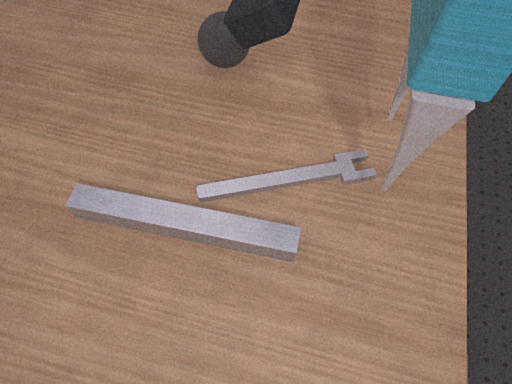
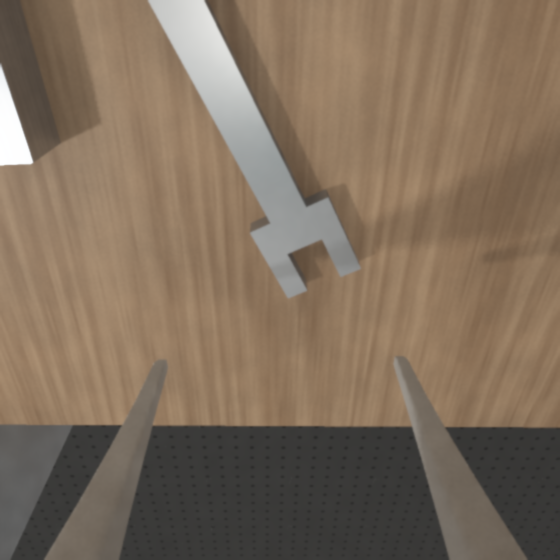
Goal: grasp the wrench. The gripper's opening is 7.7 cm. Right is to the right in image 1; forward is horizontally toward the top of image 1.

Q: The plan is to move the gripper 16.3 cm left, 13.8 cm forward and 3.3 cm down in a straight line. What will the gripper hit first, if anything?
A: The ball
